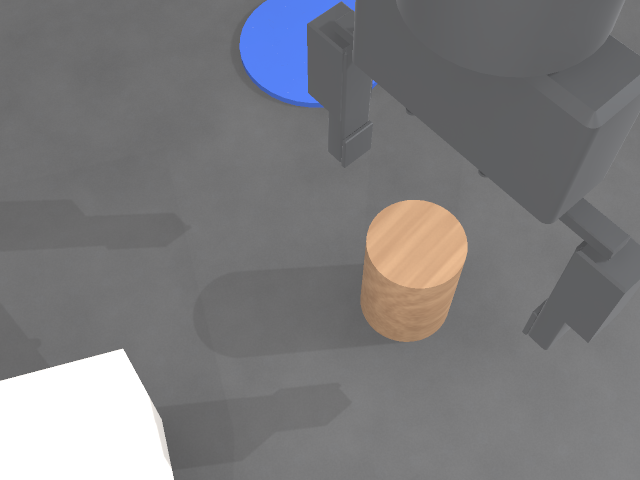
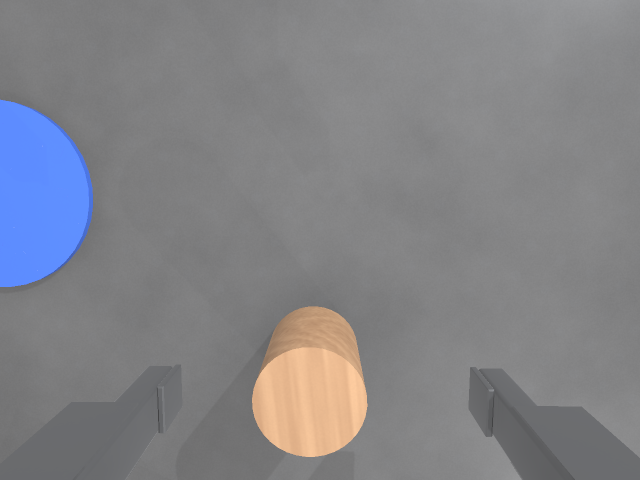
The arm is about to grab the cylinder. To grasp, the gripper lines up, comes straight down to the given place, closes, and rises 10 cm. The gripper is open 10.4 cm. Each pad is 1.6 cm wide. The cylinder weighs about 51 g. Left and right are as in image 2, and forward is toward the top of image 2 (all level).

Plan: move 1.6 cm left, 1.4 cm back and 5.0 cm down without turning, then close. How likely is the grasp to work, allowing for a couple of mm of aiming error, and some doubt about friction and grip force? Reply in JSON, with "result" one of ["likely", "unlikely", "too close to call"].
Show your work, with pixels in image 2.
Open fingertips: (182, 368) and (402, 370)
Their height above the table: 1.2 cm
Way in: clear.
The fingers overlap it by 4.6 cm from their tips.
Width at the pads: 4.2 cm
Once gripped, the pads press on it head-on.
Weight: about 51 g
Center of mass: (311, 372), 0.6 cm horizontally from the middle of where it's gripped
The pads can hold that.
Answer: {"result": "likely"}

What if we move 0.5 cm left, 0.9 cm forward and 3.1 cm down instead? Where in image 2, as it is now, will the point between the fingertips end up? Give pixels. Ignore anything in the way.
(313, 334)

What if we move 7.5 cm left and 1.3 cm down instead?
(132, 371)

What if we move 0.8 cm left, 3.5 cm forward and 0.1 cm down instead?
(303, 290)

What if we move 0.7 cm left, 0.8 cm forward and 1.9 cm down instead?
(308, 348)
